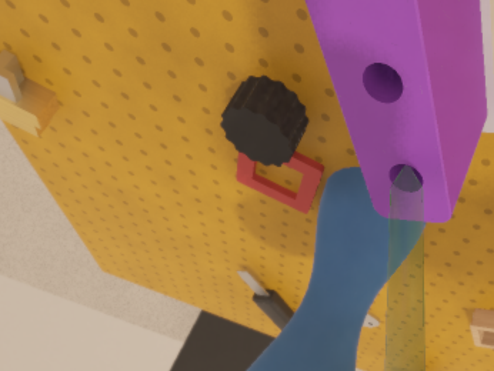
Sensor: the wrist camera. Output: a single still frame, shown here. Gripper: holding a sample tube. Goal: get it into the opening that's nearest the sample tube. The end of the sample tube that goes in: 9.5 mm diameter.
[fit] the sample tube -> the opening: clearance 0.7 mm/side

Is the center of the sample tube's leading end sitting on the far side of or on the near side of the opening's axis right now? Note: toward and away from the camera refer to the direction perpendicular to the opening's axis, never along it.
Near side
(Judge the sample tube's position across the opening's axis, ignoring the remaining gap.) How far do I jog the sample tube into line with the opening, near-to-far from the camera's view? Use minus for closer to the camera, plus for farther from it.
+4 mm
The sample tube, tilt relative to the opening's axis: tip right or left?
Left
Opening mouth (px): x=405, y=178
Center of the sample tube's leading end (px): x=406, y=168
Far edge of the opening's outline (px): x=400, y=189
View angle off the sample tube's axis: 44.2°
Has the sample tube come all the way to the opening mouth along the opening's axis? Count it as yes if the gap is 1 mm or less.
Yes
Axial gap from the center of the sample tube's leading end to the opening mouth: 1 mm
